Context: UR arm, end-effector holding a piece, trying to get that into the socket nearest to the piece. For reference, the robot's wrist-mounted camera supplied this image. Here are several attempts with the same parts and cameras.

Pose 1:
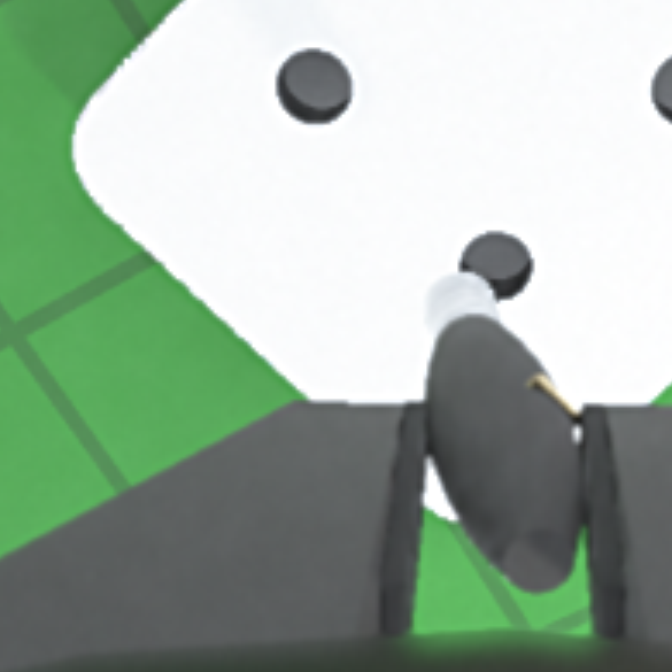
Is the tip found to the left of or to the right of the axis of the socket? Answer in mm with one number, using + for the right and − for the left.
-2.8
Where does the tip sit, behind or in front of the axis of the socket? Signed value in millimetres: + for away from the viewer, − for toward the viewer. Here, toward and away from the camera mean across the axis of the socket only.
-2.0
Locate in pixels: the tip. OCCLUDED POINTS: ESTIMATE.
[458, 305]
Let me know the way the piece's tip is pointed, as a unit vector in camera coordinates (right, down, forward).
[-0.13, -0.40, 0.91]

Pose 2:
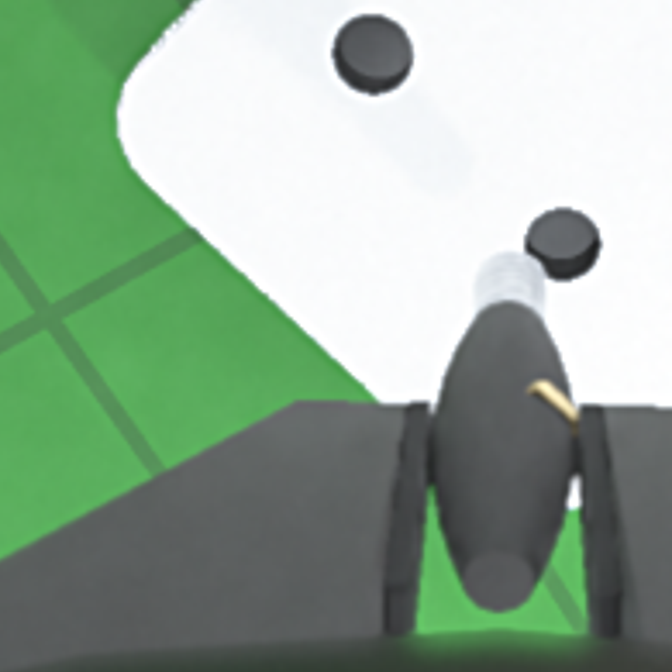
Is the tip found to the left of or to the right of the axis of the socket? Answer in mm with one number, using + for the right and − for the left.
-4.1
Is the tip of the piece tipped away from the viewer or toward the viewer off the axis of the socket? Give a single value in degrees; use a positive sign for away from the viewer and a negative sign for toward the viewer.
-4
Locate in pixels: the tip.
[510, 282]
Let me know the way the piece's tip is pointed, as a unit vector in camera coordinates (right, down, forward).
[0.02, -0.47, 0.88]

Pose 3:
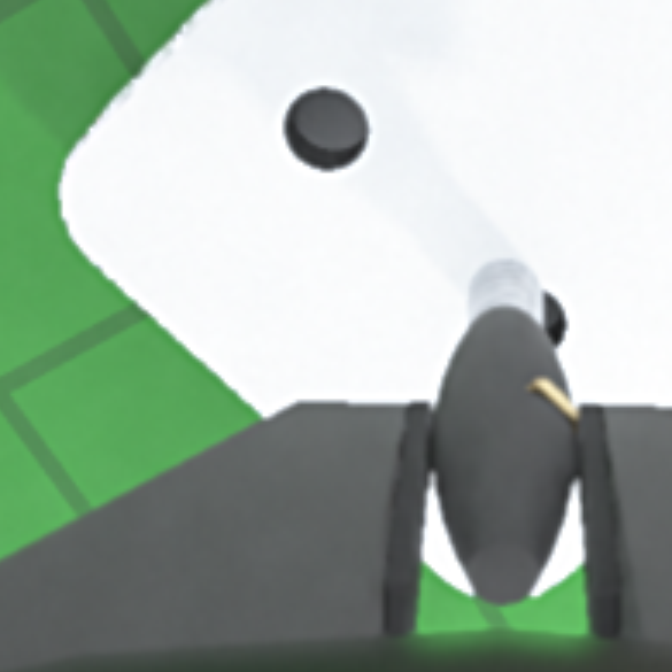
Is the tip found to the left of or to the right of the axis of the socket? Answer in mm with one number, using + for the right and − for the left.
-1.6
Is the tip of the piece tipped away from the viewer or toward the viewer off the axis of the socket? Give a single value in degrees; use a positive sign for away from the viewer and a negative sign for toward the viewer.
-2
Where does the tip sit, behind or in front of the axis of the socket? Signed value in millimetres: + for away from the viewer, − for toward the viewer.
-2.7
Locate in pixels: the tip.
[505, 291]
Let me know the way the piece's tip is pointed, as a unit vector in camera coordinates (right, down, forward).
[0.01, -0.44, 0.90]

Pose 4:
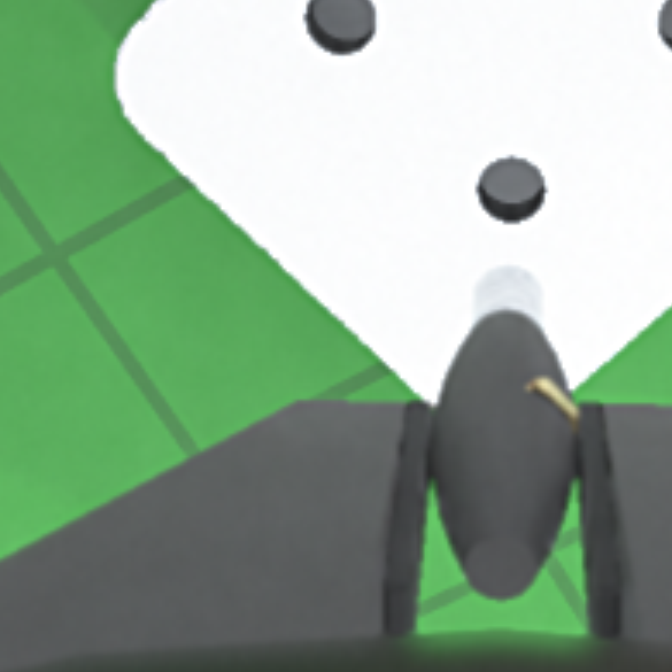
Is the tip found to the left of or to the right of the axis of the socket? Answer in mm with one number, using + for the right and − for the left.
0.0
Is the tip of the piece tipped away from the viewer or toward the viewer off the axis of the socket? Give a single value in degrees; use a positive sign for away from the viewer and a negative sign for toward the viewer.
0
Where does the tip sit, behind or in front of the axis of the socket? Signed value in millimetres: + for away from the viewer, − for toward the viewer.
-0.2
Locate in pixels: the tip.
[508, 297]
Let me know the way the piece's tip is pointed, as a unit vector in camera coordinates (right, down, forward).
[0.01, -0.42, 0.91]

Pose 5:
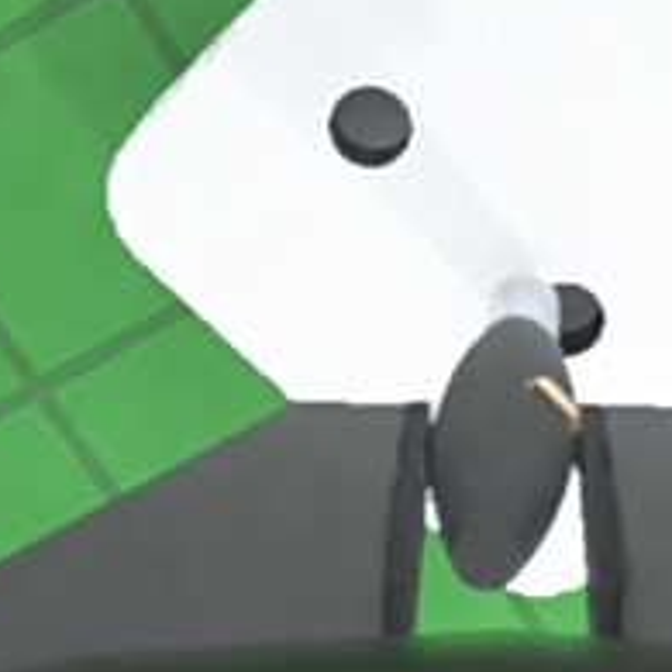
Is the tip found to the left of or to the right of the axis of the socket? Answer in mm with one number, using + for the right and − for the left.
-3.1
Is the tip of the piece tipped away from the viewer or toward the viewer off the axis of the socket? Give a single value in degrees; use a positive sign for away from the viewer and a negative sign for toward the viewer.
0
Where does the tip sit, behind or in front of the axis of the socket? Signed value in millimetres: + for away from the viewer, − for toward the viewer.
-2.0
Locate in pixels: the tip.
[523, 308]
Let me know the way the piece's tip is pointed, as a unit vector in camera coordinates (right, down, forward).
[0.06, -0.39, 0.92]

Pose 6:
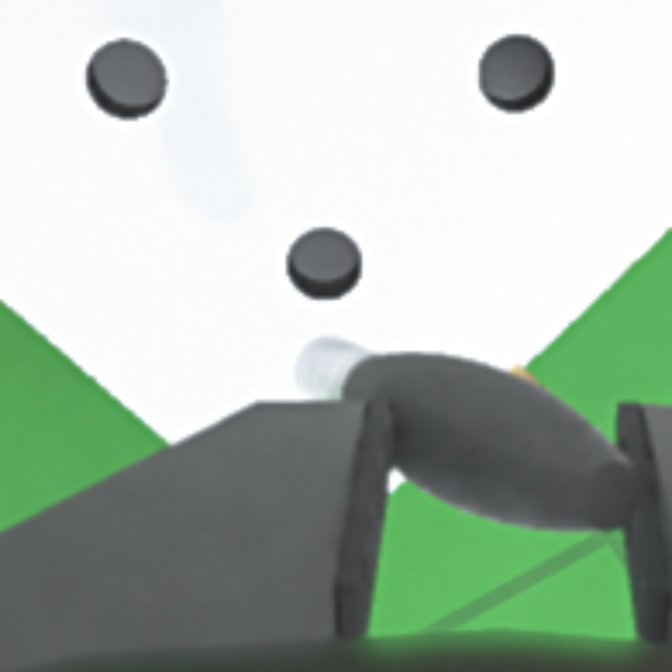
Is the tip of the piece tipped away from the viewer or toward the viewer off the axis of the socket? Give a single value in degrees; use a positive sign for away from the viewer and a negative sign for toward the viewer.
8
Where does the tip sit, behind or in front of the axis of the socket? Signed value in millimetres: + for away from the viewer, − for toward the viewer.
4.4
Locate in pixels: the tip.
[326, 370]
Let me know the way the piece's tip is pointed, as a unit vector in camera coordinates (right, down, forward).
[-0.46, -0.20, 0.87]

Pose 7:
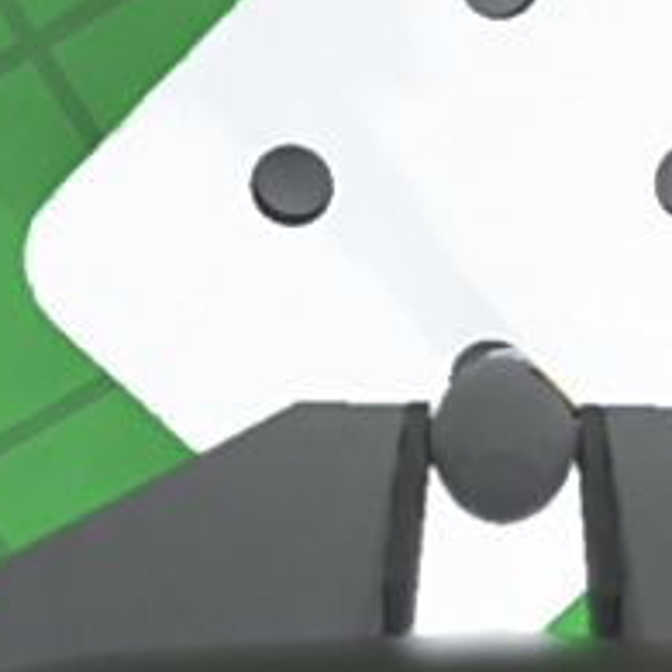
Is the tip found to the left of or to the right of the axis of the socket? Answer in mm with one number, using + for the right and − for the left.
1.2
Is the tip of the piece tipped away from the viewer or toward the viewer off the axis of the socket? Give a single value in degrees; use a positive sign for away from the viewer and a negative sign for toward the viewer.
9
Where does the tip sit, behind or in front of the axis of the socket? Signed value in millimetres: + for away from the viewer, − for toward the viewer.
0.3
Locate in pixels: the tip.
[506, 383]
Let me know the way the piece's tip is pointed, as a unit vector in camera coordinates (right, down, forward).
[0.01, -0.16, 0.99]

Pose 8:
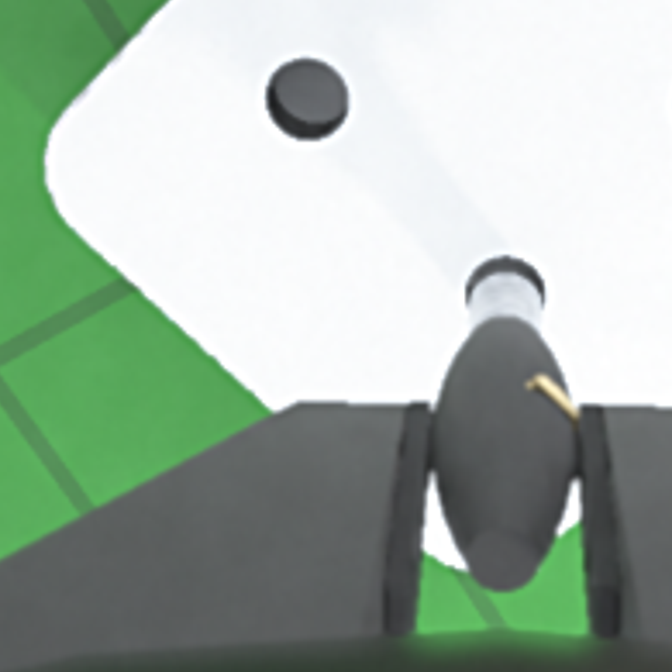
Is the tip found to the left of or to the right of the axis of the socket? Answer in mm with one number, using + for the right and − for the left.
0.0
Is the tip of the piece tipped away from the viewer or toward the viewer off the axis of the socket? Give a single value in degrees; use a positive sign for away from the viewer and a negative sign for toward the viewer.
0
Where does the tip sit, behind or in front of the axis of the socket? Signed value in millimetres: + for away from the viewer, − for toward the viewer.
0.0
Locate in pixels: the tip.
[505, 307]
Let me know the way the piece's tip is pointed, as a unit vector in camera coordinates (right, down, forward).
[0.01, -0.40, 0.92]
